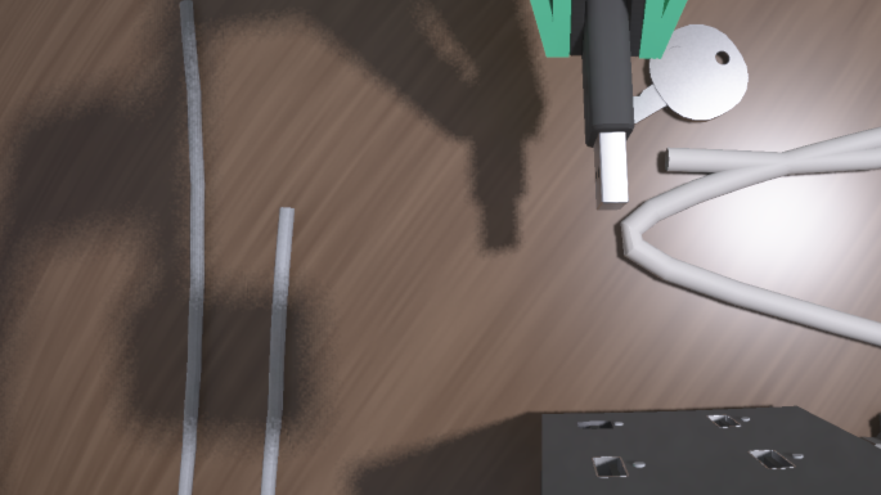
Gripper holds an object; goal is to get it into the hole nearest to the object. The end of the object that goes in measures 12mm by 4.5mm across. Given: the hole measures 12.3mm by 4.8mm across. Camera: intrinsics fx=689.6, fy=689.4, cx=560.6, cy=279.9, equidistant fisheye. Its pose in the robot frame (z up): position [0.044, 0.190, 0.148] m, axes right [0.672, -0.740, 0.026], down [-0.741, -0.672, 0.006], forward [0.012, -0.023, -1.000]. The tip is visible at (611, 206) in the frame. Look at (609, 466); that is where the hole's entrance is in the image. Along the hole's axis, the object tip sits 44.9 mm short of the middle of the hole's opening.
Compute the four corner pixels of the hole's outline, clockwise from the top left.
(593, 457), (619, 457), (627, 476), (598, 476)

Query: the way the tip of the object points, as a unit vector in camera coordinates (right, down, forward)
[0.04, 1.00, 0.00]

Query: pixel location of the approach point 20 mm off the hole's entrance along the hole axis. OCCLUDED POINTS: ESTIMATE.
(609, 352)

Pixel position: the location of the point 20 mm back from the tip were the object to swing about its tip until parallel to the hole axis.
(610, 94)

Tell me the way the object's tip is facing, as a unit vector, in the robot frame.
[-0.72, -0.70, 0.00]

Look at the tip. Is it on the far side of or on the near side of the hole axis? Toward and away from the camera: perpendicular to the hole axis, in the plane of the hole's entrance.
far side

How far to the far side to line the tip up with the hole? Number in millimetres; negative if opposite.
-1.7

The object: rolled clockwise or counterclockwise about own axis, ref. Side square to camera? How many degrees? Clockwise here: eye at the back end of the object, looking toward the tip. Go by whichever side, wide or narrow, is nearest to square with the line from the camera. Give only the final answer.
6° counterclockwise

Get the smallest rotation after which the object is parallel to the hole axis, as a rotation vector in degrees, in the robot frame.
[0, 0, -2]

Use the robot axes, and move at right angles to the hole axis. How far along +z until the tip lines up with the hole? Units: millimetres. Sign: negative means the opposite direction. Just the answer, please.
1.7

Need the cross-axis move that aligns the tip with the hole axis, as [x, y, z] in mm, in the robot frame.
[-0.4, 0.5, 1.7]

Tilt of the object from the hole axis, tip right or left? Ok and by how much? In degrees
2° right

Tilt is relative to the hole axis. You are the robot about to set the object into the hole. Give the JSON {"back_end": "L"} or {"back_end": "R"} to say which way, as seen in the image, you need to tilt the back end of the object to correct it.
{"back_end": "R"}

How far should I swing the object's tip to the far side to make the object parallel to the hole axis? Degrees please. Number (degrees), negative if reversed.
0

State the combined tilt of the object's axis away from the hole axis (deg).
2
